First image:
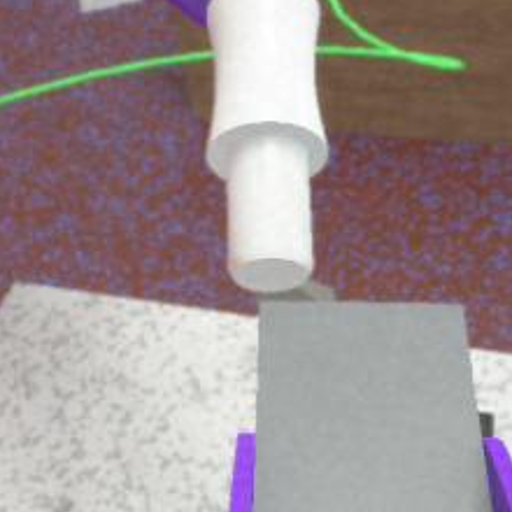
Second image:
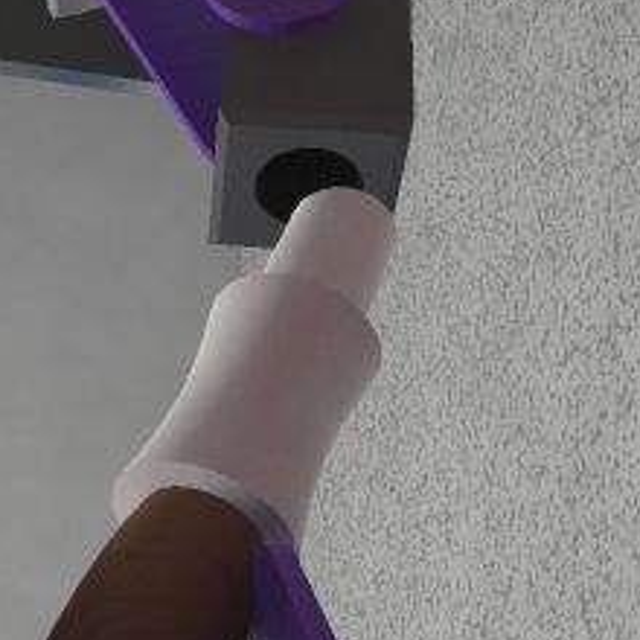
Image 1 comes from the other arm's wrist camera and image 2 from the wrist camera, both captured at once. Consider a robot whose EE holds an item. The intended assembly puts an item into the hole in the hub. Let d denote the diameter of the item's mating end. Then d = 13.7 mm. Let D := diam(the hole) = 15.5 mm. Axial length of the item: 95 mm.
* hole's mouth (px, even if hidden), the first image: (347, 356)
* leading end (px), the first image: (270, 275)
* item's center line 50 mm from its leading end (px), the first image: (263, 29)
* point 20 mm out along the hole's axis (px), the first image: (342, 255)
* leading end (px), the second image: (347, 225)
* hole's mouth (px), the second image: (308, 188)
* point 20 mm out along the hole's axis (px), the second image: (303, 285)
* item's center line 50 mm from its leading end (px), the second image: (213, 507)
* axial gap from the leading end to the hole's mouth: 0.0195 m
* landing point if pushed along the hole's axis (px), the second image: (349, 130)
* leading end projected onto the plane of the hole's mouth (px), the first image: (268, 373)
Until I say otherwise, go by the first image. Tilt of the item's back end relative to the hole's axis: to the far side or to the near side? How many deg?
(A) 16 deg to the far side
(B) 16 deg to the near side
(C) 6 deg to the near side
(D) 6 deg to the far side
B
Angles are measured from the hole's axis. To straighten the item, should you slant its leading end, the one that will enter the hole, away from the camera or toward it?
toward
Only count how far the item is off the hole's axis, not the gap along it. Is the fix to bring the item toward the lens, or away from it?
Toward the lens, 3.9 mm.
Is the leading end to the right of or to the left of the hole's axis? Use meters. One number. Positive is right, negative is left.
-0.0115
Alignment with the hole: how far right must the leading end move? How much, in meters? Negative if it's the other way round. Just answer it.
+0.0115
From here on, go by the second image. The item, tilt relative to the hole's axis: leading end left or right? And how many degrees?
right, 15 deg
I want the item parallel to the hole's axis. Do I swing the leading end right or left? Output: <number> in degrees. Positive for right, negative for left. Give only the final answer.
-15
